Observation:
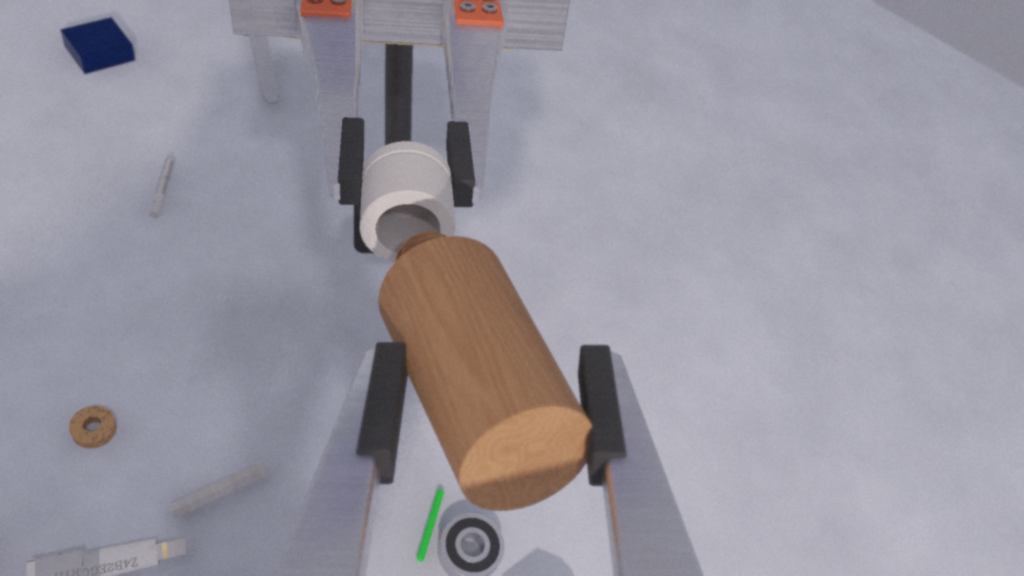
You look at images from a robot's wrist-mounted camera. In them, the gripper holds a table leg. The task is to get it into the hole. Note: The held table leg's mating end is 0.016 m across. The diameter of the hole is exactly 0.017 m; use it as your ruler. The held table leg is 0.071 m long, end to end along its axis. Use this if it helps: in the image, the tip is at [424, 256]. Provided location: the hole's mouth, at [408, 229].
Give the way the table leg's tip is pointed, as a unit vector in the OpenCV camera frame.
[-0.35, -0.57, 0.74]

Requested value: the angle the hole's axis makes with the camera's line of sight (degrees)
40

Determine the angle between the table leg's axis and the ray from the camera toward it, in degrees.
37

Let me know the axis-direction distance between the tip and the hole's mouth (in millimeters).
11

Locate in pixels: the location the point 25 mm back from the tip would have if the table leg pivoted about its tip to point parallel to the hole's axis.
[427, 328]

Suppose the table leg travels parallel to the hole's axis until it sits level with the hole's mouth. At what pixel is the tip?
[423, 229]

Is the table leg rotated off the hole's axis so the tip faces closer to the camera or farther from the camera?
farther

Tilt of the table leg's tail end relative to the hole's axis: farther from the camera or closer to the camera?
closer

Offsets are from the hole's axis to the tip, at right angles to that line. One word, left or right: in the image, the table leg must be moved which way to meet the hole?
left

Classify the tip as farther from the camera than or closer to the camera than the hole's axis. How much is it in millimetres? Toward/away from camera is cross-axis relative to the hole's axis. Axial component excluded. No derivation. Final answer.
0 mm

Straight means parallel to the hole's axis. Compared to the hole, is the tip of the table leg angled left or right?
Left.

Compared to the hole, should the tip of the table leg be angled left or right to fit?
Right.
